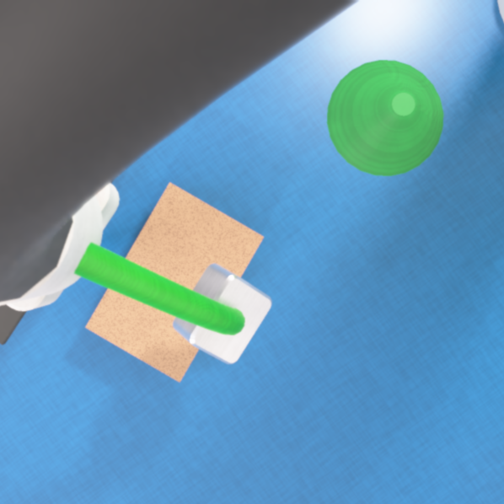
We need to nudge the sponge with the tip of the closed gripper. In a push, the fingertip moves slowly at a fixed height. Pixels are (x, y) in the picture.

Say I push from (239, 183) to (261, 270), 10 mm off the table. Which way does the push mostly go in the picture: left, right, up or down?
down

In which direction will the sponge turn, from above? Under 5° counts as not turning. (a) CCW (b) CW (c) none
b
